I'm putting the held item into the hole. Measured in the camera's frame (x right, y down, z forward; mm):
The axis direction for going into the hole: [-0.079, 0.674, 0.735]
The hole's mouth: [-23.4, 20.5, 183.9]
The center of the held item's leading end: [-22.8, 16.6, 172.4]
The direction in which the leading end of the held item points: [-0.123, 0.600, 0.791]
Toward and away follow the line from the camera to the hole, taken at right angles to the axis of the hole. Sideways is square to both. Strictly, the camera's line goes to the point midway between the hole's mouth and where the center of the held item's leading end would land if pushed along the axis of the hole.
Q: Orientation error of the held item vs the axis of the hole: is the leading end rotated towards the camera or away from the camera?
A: Away
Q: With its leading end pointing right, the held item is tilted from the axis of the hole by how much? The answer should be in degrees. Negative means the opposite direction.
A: -2
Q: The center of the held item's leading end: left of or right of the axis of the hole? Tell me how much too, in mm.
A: Left, 0.7 mm
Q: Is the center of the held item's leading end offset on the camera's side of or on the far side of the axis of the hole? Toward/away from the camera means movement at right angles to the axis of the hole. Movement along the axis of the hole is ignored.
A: Camera's side
